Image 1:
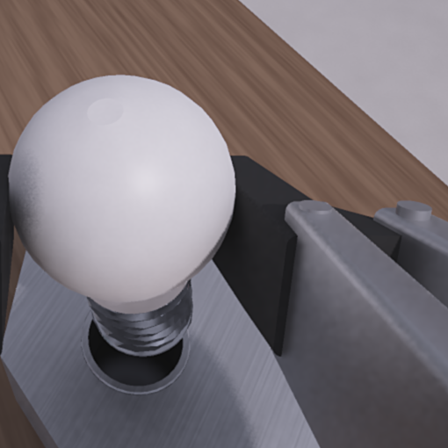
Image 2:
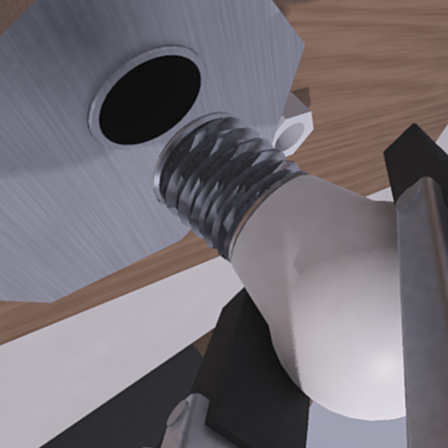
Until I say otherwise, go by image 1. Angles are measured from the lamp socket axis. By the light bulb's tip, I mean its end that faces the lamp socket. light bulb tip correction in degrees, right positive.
-7
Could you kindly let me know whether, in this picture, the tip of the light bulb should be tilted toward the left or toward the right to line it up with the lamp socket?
The tip should be tilted toward the left.
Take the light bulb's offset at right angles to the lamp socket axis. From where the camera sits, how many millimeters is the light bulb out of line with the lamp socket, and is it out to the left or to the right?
1.2 mm, to the right
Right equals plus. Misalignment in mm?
1.2 mm
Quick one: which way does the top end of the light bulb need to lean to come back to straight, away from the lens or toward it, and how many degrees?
Away from the lens, 2°
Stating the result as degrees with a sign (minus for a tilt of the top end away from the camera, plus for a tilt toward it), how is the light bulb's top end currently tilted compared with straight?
+2°
